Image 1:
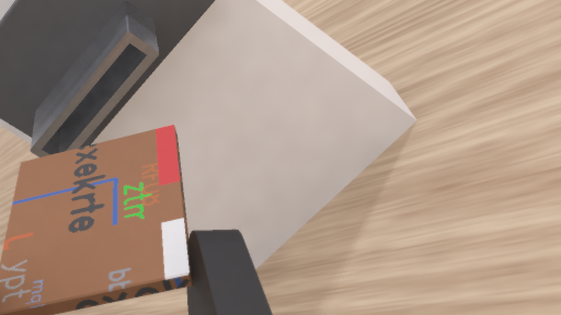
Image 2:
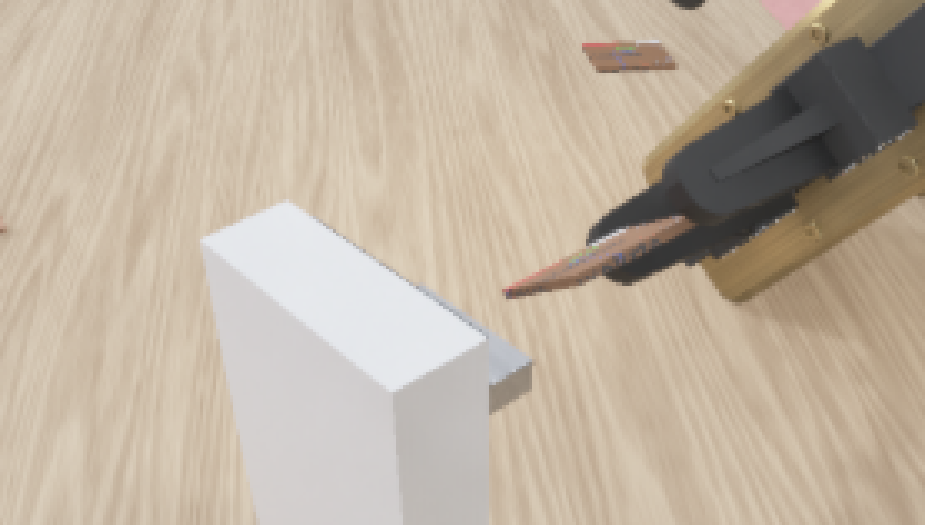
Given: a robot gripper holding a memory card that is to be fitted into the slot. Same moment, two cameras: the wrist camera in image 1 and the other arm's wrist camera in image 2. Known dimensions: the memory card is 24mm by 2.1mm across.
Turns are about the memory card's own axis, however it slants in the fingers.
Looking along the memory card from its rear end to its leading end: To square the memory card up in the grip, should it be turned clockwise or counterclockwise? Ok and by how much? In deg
17° clockwise

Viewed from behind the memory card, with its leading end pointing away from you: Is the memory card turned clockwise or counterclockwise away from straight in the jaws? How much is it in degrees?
17° counterclockwise

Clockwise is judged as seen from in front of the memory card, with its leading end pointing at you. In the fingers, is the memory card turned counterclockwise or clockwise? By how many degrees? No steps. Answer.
17° clockwise

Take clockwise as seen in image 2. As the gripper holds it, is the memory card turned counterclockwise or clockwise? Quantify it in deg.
17° clockwise
